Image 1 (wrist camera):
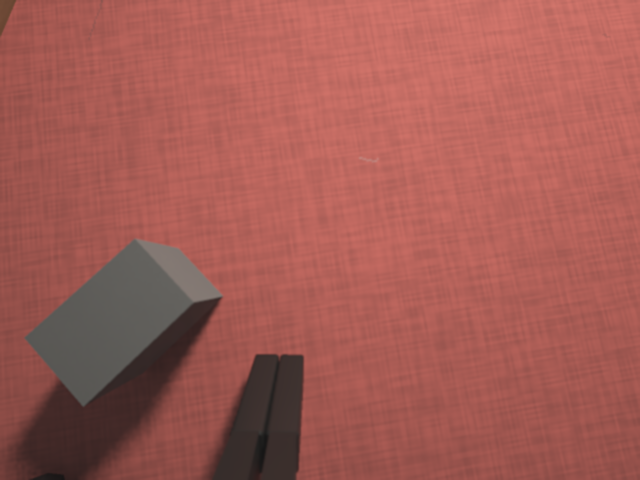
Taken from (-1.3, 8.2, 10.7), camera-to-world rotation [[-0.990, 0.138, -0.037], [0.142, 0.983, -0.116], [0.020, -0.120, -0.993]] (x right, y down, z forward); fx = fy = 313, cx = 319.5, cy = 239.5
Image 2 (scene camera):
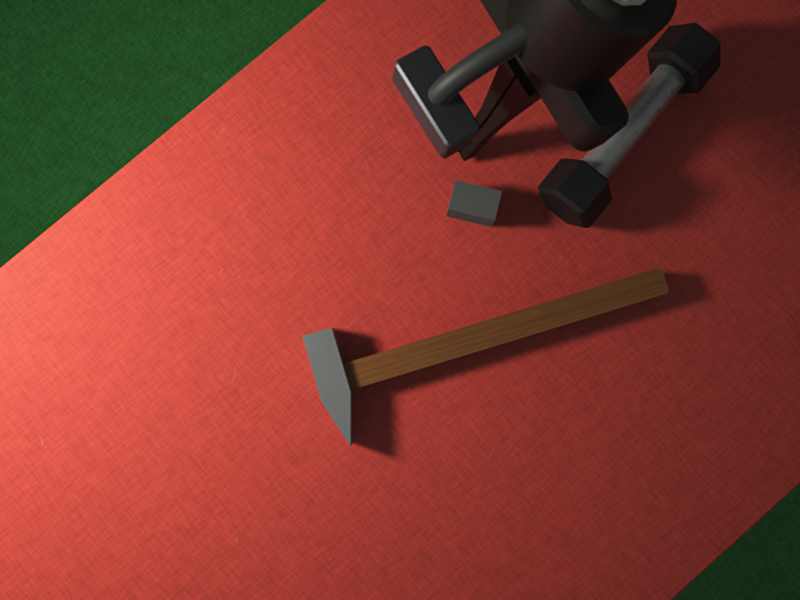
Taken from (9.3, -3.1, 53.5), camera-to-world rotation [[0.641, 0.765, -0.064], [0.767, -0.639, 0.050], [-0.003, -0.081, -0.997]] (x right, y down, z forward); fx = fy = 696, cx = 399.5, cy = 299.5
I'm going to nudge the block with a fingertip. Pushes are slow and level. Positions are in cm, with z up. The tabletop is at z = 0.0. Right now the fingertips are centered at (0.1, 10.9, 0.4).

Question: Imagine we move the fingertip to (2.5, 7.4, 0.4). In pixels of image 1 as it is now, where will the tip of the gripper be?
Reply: (193, 270)

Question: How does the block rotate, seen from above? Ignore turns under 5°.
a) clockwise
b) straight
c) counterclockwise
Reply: c

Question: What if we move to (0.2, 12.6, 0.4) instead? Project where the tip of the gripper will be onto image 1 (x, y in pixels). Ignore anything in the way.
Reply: (284, 427)

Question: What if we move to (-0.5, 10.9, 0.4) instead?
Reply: (299, 366)
